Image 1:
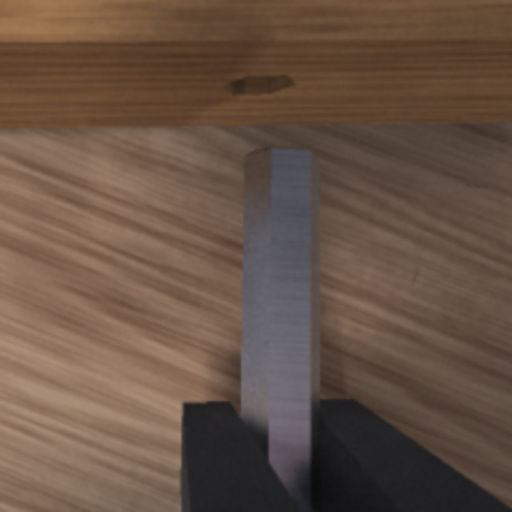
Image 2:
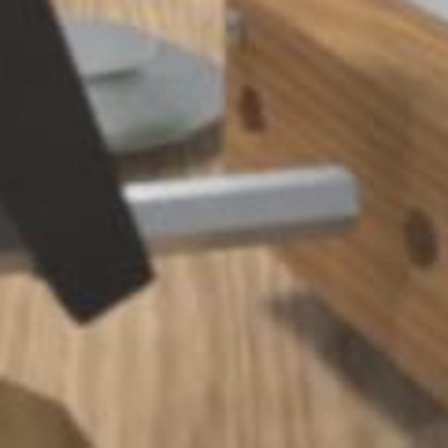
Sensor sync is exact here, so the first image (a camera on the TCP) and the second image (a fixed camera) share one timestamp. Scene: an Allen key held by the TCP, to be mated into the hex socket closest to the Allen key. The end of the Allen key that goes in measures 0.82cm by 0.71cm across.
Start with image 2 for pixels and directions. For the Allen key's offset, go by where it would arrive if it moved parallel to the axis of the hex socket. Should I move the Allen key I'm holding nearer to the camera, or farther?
I should move it farther.
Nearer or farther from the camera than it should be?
nearer
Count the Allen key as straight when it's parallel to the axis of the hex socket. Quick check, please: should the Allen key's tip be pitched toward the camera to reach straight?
No
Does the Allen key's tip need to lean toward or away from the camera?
It needs to lean away from the camera.
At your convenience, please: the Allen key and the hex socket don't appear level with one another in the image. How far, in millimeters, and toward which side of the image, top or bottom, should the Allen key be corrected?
Toward the bottom, 6 mm
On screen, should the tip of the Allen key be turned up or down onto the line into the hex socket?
up
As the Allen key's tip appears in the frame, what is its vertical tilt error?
Tip tilted down
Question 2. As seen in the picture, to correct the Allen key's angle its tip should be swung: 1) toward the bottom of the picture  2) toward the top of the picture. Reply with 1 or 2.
2
